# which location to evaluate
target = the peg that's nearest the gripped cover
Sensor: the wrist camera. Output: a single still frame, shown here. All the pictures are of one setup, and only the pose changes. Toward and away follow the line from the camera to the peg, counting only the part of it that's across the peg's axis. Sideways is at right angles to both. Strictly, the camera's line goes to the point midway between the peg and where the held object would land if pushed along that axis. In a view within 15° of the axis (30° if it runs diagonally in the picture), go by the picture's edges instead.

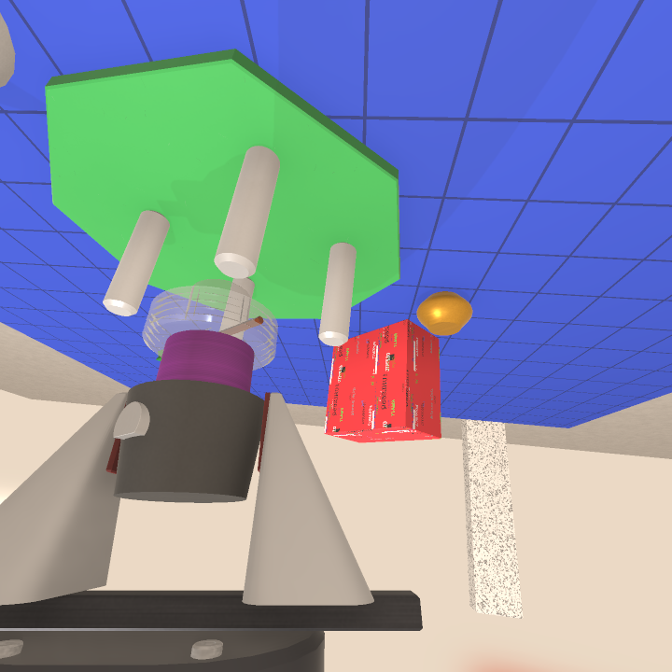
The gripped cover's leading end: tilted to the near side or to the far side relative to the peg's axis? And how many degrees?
Far side, 6°
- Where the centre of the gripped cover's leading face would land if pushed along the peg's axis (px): (229, 269)
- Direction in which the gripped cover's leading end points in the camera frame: [0.00, -0.87, 0.49]

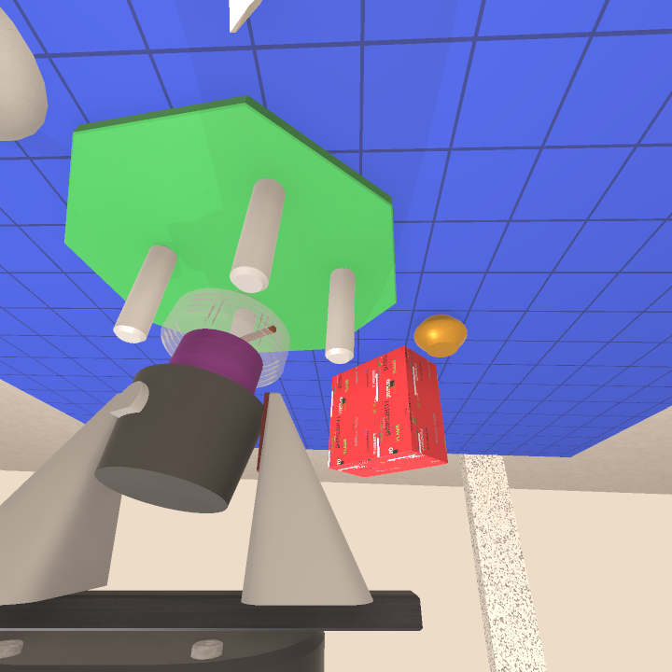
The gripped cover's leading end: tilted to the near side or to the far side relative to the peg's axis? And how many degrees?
Far side, 6°
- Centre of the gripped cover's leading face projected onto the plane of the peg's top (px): (248, 284)
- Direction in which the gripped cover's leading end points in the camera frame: [0.13, -0.75, 0.65]

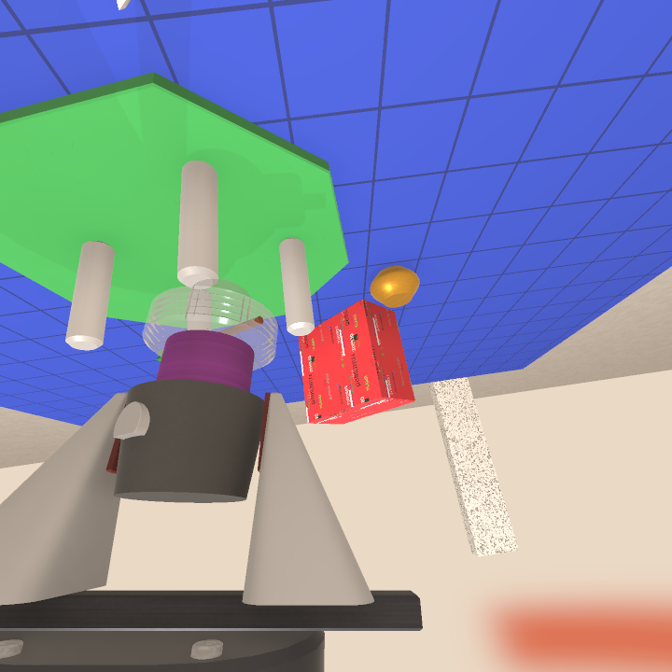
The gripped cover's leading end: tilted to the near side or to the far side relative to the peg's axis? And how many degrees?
Far side, 3°
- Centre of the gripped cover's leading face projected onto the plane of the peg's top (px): (221, 265)
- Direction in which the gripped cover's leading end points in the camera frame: [0.00, -0.87, 0.49]

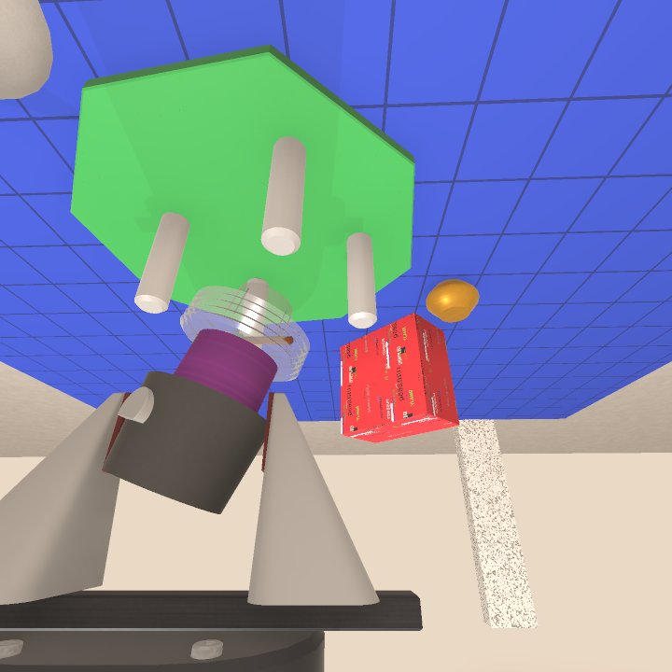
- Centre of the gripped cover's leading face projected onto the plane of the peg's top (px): (272, 246)
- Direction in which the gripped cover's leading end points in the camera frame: [0.33, -0.82, 0.46]

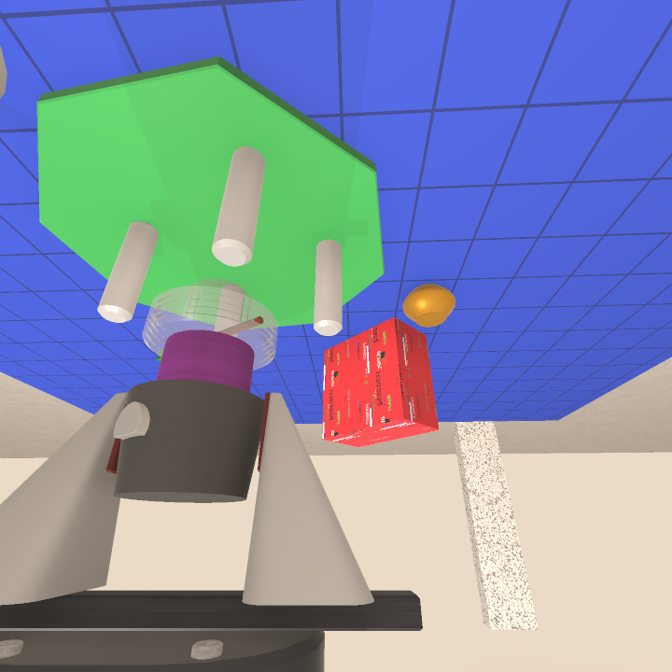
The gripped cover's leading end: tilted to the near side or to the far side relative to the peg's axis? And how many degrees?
0°
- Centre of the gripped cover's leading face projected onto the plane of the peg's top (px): (229, 253)
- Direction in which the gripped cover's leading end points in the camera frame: [0.00, -0.87, 0.49]

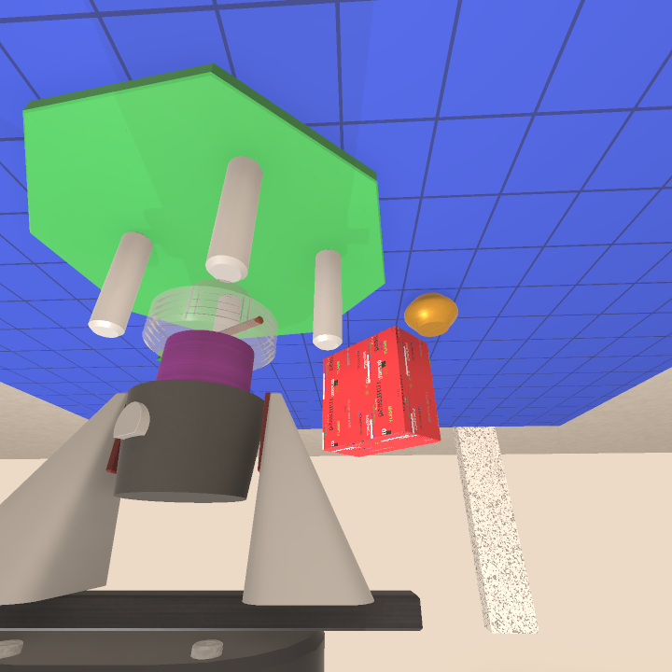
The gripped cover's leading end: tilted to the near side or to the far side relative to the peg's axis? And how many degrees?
0°
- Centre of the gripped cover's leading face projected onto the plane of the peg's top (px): (226, 273)
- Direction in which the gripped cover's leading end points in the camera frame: [0.00, -0.87, 0.49]

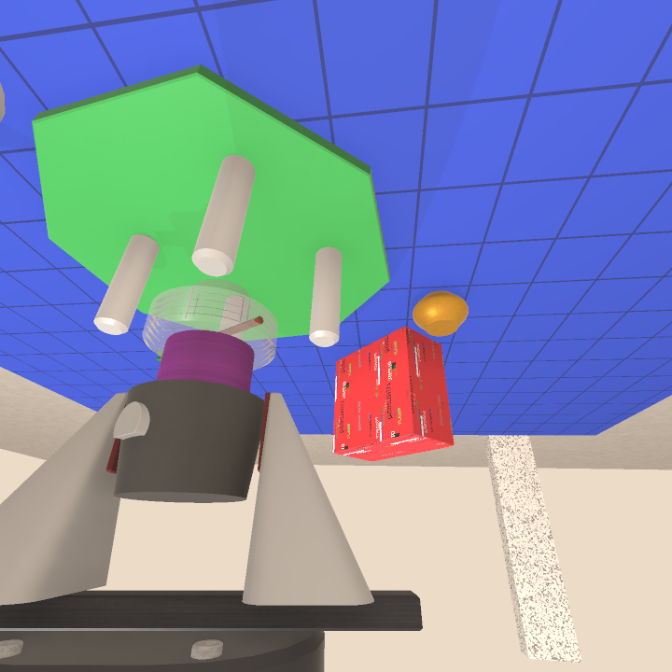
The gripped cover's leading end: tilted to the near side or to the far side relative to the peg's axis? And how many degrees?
0°
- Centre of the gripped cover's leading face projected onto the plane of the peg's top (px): (228, 267)
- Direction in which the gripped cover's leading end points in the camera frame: [0.00, -0.87, 0.49]

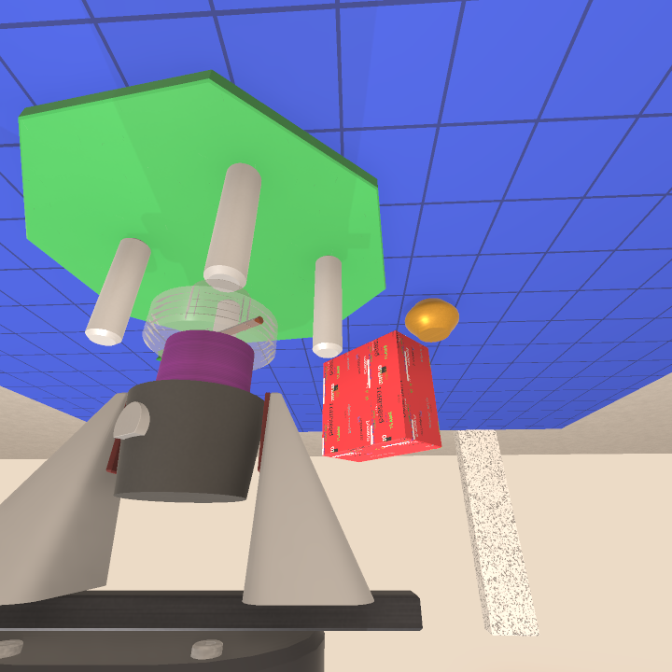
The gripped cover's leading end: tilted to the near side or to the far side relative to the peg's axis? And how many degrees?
0°
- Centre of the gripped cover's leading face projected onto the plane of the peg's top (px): (224, 283)
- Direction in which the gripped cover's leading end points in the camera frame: [0.00, -0.87, 0.49]
